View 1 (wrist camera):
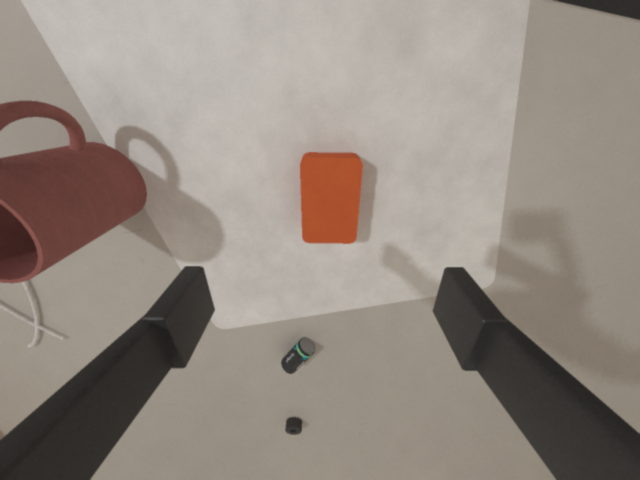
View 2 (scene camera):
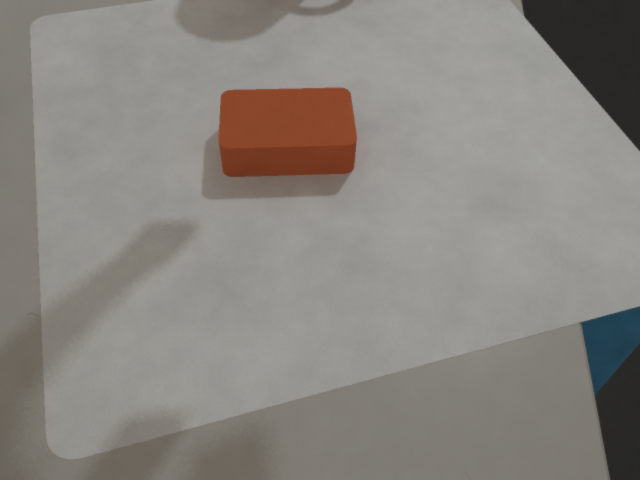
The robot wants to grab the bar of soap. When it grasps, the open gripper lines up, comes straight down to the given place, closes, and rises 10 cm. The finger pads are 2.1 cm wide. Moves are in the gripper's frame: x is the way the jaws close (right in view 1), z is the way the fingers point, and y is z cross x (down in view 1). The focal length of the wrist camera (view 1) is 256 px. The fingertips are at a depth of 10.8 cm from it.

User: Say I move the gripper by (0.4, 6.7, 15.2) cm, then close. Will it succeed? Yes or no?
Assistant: No

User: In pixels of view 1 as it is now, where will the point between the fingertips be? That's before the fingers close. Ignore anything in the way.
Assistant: (327, 246)
